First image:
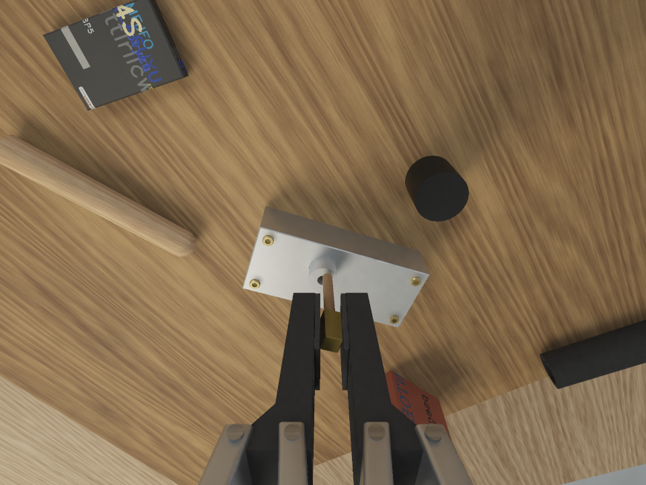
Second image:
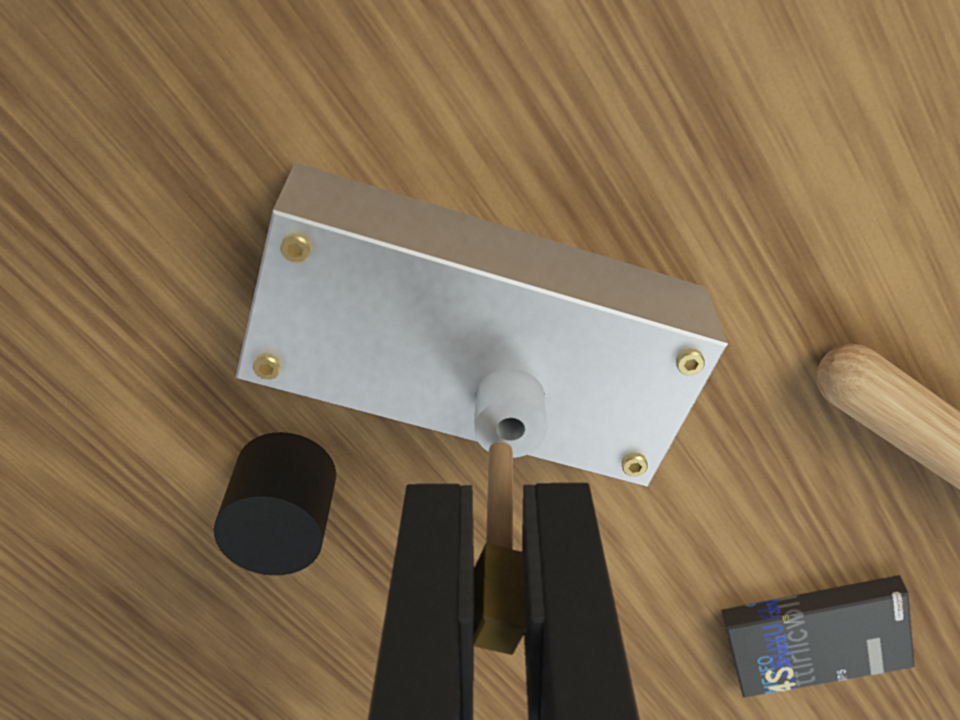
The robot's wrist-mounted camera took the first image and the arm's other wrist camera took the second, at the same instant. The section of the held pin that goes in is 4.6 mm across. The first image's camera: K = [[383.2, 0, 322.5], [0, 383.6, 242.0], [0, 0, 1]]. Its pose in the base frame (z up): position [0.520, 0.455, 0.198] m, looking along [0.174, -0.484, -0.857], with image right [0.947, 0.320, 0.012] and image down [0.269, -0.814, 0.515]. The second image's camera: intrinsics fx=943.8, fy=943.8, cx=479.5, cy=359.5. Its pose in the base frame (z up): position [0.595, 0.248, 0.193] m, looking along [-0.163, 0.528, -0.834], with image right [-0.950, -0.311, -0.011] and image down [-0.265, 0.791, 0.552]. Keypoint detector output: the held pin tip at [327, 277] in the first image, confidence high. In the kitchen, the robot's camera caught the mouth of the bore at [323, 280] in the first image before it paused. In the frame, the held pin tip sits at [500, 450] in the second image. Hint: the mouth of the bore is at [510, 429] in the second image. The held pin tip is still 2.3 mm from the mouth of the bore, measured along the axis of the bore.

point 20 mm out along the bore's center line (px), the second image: [512, 500]
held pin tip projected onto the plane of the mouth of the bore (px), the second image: [500, 443]
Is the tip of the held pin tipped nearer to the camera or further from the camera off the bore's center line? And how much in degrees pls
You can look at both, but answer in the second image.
nearer, 2 degrees
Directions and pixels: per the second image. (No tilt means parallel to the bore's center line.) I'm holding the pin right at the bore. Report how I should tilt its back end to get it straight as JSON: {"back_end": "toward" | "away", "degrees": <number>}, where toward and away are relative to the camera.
{"back_end": "toward", "degrees": 2}
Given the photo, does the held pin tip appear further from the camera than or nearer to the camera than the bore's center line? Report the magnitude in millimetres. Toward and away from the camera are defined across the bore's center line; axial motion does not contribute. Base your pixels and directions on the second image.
further, 3 mm
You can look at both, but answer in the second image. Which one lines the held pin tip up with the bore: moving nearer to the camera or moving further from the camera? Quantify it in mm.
nearer, 3 mm
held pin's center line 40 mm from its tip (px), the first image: [331, 337]
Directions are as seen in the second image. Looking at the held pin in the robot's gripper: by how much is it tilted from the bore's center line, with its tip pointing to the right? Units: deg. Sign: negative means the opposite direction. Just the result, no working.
1
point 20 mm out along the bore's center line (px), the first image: [323, 308]
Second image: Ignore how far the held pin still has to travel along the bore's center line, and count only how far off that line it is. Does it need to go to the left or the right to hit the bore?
right
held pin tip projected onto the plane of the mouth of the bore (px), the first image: [327, 274]
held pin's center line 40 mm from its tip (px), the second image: [498, 619]
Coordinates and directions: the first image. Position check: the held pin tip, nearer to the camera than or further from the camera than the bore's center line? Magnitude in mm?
nearer, 3 mm
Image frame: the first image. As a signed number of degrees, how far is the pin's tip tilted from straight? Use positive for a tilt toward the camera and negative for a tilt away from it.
-2°
